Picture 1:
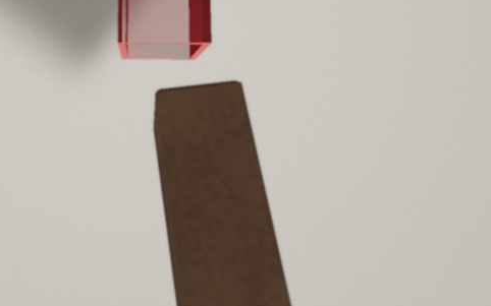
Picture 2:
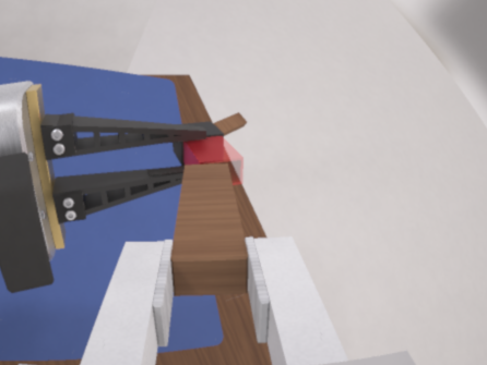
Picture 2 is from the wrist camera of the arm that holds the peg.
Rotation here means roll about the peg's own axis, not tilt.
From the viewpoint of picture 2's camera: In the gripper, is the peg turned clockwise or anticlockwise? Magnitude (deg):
0 degrees

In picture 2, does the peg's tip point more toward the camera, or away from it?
Away
